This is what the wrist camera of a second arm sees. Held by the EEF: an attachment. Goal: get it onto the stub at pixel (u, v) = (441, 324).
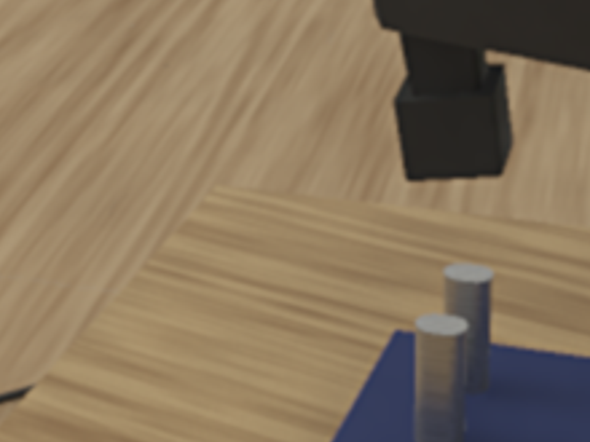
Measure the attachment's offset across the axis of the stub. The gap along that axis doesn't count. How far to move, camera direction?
9.3 mm away from the camera.
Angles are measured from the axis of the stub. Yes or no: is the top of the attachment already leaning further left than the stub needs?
yes
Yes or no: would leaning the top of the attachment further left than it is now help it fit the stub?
no
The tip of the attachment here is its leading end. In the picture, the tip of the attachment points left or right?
right
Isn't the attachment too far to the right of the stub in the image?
Yes
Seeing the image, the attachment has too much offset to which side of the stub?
The right
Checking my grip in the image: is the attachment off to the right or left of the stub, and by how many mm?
Right, 2.1 mm
